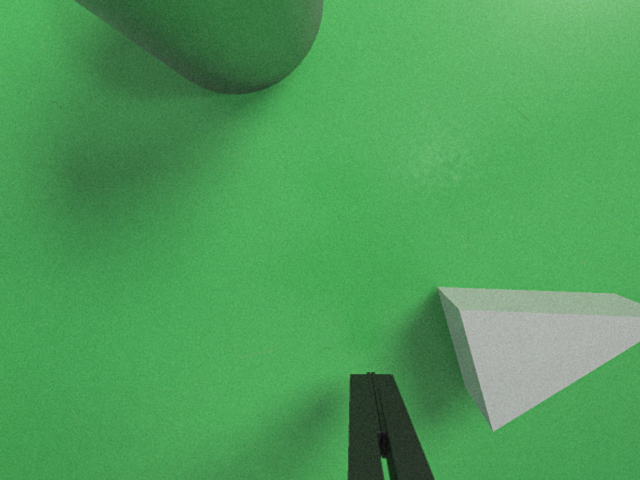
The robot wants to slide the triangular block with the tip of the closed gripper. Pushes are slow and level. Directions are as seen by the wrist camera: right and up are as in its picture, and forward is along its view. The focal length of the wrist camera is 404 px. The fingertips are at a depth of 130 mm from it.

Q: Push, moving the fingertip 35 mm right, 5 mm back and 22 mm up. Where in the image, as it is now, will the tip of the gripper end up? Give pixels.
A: (485, 316)

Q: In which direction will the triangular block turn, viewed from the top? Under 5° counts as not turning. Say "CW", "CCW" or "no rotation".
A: CW
